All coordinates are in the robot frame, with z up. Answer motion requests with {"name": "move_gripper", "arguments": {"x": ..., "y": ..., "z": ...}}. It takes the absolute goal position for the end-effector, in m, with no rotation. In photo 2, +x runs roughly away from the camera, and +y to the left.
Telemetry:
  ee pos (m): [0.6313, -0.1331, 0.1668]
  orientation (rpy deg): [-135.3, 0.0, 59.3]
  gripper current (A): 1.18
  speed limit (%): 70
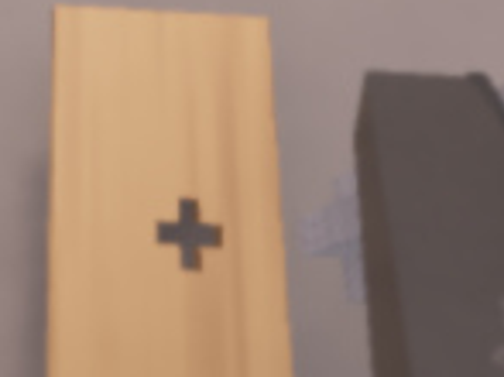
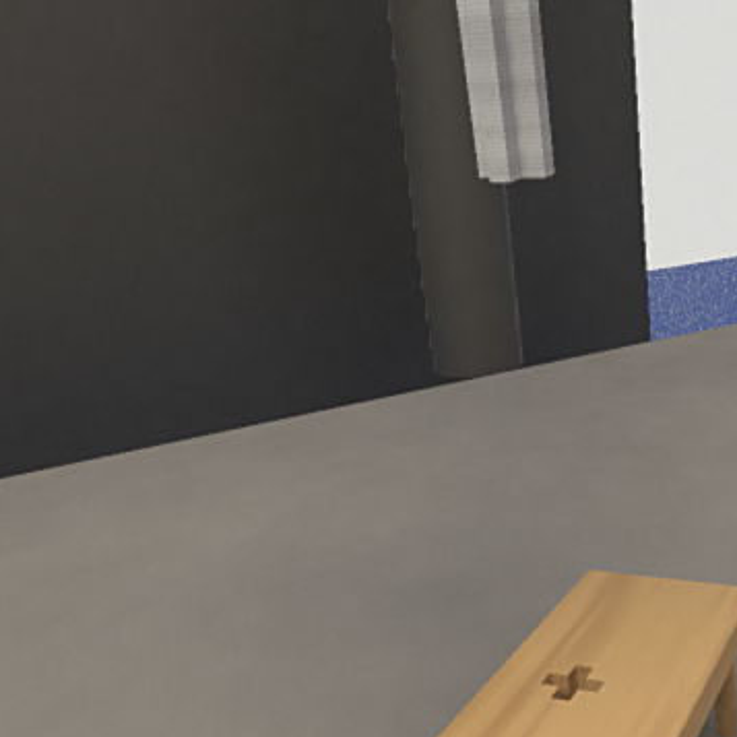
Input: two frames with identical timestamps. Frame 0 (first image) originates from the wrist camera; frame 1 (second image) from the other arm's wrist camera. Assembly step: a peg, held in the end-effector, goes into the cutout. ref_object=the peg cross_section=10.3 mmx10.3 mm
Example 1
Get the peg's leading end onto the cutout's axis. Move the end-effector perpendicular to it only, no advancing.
{"name": "move_gripper", "arguments": {"x": 0.6325, "y": -0.1338, "z": 0.1668}}
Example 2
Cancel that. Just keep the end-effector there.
{"name": "move_gripper", "arguments": {"x": 0.6313, "y": -0.1331, "z": 0.1668}}
